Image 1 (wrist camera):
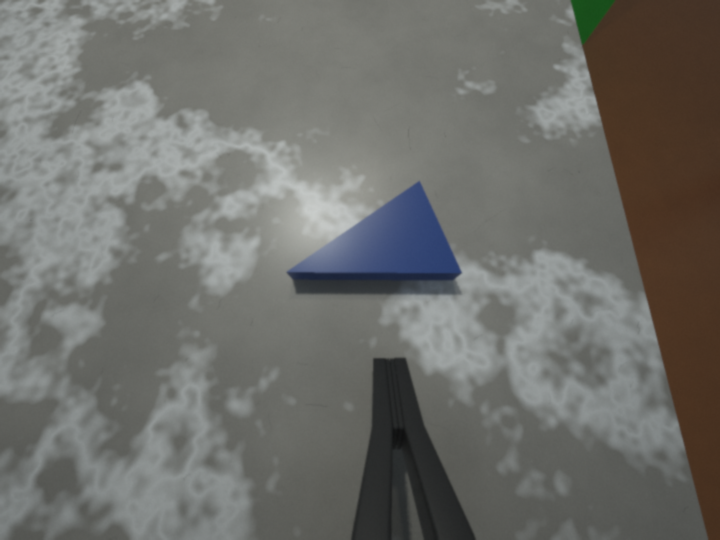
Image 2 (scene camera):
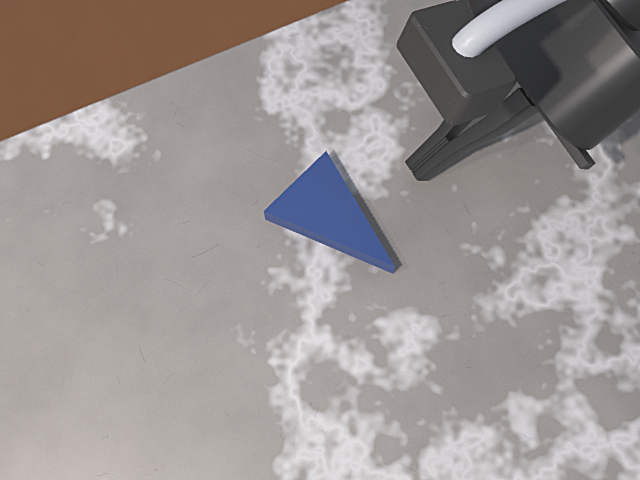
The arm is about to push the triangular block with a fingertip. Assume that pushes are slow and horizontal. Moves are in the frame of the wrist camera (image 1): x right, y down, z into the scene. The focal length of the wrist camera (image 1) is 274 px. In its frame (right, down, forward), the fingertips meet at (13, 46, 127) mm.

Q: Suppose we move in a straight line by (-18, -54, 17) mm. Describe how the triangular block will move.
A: It slides, and turns clockwise by about 25° (seen from above).

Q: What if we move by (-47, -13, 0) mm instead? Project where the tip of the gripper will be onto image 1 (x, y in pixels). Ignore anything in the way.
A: (287, 341)

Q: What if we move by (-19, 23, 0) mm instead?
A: (348, 418)
